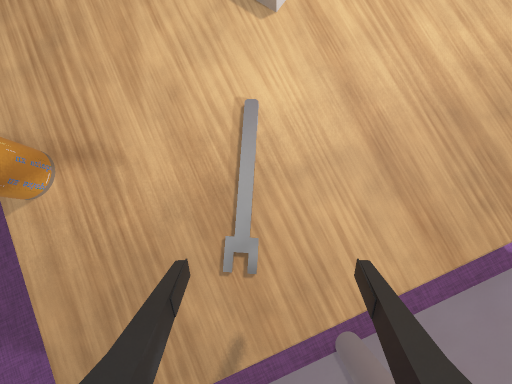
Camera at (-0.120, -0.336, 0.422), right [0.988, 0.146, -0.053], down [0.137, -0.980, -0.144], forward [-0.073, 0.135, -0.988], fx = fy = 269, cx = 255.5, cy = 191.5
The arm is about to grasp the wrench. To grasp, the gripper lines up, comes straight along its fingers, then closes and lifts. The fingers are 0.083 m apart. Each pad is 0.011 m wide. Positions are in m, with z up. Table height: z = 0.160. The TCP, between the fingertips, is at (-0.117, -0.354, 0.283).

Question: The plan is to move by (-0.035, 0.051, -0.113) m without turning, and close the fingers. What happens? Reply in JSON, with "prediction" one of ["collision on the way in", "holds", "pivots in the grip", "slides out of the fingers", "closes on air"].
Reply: {"prediction": "holds"}

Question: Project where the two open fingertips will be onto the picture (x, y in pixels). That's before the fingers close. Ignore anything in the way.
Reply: (198, 191) and (285, 190)

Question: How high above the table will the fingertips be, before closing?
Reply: 0.009 m

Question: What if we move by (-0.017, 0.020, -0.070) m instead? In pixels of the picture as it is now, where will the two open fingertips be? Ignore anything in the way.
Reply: (199, 225) and (306, 224)

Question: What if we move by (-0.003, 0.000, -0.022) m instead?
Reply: (195, 261) and (338, 261)

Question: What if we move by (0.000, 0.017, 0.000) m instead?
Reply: (195, 232) and (358, 231)

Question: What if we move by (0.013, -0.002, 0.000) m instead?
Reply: (212, 274) and (381, 275)
